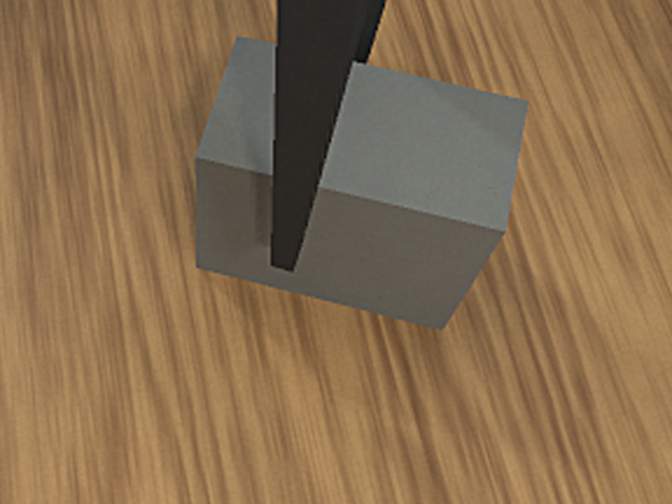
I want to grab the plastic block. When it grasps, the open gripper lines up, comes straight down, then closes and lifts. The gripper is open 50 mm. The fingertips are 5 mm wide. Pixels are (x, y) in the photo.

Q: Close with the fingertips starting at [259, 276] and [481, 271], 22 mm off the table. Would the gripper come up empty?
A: Yes
